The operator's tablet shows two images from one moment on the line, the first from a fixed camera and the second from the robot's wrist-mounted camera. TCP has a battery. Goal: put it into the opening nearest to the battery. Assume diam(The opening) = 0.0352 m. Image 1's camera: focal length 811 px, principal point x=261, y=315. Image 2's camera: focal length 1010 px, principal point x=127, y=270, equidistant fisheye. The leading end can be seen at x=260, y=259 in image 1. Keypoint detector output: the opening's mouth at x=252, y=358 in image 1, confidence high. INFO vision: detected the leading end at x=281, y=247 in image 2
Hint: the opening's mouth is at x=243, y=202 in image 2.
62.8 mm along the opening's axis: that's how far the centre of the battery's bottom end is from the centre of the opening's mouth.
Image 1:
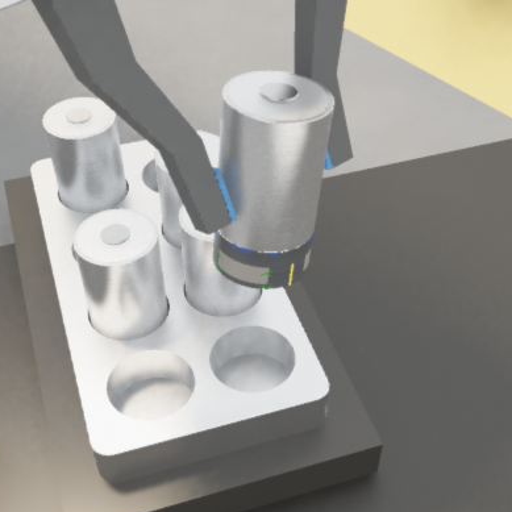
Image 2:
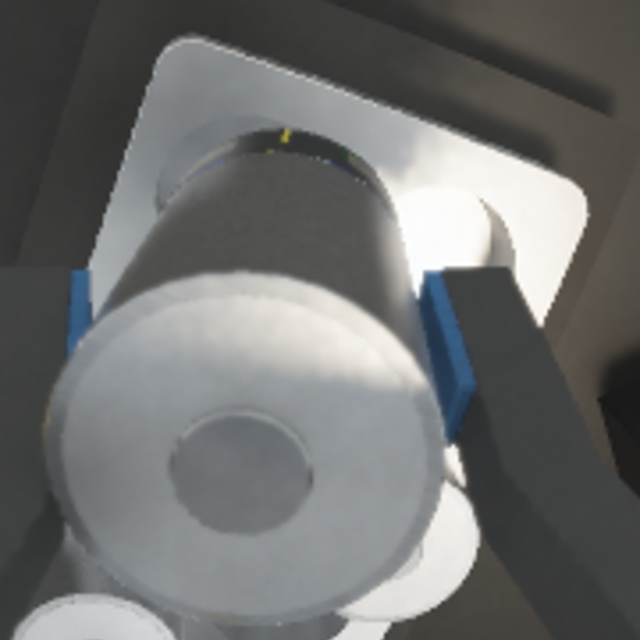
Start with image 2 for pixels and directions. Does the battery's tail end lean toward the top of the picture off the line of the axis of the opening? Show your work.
Leading end at x=281, y=247
50 mm back along its center line: x=253, y=409
If it were straight, that would be at x=328, y=395
The difference has a component of 16.5 px toward the bottom of the picture
At about 10.17 px/mm, that's 16.5 / 10.17 = 1.6 mm
Its tail end leans asin(1.6 / 50) = 2° that way, so its leading end points toward the top of the picture
Final answer: no

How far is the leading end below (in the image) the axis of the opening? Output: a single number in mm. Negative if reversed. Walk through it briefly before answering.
Leading end at x=281, y=247, opening at x=243, y=202
Gap along the axis ≈ 62.8 mm
Pushed straight in, it lands at x=254, y=163
Its miss has a component of 39.8 px toward the top of the picture
Scale that way ≈ 4.96 px/mm
Offset = 39.8 / 4.96 = 8.0 mm
Final answer: -8.0
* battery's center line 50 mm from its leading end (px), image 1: x=274, y=128
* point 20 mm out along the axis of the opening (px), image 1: x=252, y=325
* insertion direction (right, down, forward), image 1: [0.00, 0.67, 0.74]
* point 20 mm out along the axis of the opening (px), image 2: x=249, y=227
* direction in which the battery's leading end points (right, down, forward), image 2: [0.19, -0.31, 0.93]
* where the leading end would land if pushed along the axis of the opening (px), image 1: x=260, y=372

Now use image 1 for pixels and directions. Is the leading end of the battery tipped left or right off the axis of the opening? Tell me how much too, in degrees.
left, 5°

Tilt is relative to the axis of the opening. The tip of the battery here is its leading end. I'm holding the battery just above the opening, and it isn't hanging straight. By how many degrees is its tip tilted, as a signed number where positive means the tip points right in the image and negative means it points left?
-5°
